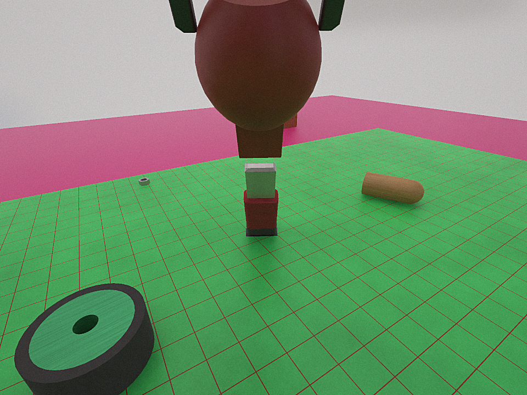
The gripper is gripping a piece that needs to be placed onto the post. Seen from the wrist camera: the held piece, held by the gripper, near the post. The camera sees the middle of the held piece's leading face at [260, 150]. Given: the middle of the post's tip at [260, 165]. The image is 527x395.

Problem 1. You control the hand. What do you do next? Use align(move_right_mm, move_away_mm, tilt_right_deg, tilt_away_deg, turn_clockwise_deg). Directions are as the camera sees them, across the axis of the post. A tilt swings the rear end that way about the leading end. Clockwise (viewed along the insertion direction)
align(0.0, 0.0, 0, 0, 0)
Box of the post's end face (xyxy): [245, 162, 275, 169]
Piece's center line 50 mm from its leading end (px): [258, 51]
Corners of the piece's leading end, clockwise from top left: [239, 144], [280, 143], [281, 158], [239, 158]
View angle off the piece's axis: 43°
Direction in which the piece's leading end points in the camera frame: [0.00, 0.54, 0.84]
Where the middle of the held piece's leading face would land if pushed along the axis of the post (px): [260, 165]
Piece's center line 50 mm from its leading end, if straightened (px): [258, 51]
